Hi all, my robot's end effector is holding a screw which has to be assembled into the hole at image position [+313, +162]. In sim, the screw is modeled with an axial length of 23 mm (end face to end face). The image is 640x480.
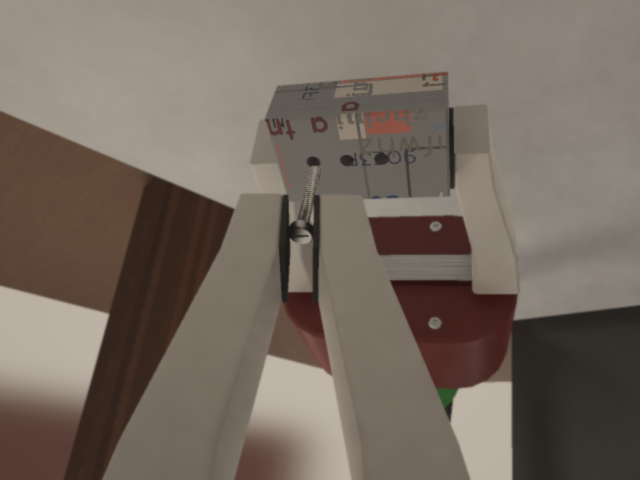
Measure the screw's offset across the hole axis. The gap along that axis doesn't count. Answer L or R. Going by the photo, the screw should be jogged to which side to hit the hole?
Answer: L
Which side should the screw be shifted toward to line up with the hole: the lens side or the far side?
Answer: the far side
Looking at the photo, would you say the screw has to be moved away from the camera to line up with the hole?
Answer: Yes
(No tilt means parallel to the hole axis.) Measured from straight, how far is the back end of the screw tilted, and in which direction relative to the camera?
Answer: 2°, away from the camera
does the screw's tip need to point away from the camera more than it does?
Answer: yes
